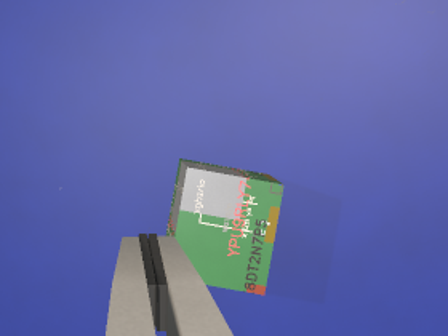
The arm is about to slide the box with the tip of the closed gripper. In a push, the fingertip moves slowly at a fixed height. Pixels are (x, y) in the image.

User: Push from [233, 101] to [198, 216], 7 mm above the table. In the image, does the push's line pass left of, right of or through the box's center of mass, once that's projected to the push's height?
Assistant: Left of it

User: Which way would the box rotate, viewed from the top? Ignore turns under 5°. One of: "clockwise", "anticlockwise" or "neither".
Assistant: anticlockwise
